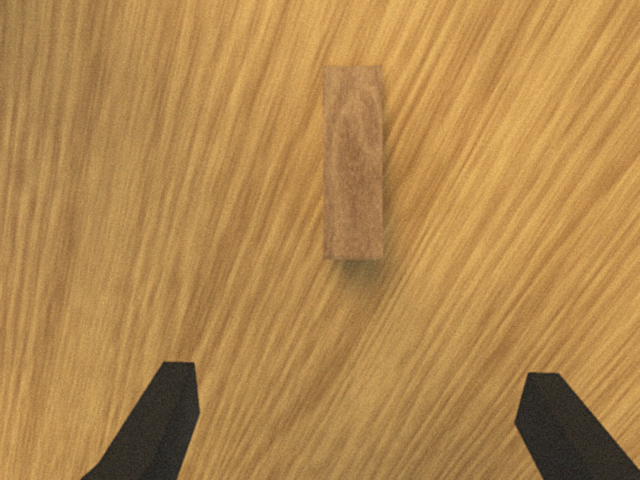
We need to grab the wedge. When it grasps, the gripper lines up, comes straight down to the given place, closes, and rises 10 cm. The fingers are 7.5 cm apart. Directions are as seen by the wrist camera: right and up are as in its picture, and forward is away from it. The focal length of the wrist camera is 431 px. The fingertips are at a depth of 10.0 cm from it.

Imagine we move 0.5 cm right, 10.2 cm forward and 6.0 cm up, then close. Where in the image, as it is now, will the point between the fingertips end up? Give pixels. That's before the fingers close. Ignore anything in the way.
(349, 187)

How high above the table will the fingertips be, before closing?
1.8 cm

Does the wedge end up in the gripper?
Yes

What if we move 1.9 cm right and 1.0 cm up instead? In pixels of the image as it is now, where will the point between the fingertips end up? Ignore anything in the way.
(442, 350)

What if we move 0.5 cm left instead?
(336, 394)

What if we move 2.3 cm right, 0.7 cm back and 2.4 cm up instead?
(469, 294)

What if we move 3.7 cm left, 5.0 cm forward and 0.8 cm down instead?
(238, 366)
